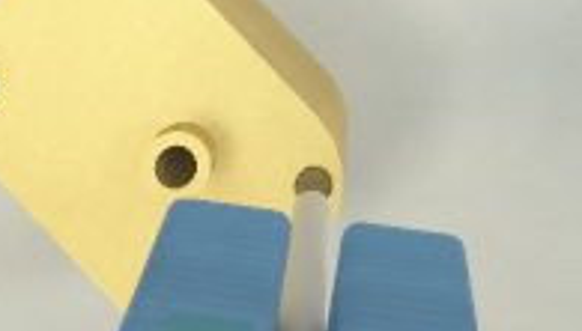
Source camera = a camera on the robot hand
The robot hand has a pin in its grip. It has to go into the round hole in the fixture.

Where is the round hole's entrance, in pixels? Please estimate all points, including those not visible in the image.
(175, 167)
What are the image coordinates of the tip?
(311, 210)
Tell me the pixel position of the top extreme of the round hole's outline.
(176, 145)
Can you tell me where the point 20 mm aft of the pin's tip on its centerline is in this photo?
(306, 262)
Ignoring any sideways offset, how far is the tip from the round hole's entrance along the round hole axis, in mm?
Unclear from nearly end-on: probably 4 to 23 mm. A side view would settle it.
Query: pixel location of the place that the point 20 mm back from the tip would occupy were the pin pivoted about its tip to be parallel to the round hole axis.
(302, 257)
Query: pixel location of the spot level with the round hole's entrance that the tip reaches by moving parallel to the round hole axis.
(313, 196)
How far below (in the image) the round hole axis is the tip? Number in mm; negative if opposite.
3.3
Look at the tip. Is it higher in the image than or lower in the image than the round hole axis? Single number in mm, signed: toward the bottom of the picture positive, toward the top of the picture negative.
3.3
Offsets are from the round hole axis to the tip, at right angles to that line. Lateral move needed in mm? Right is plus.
-15.2 mm
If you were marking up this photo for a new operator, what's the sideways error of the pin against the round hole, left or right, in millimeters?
Right, 15.2 mm
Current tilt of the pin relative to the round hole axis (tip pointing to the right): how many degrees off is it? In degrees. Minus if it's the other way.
-1
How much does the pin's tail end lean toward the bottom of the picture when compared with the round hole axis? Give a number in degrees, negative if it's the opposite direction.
1
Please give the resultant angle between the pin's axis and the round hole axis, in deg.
2
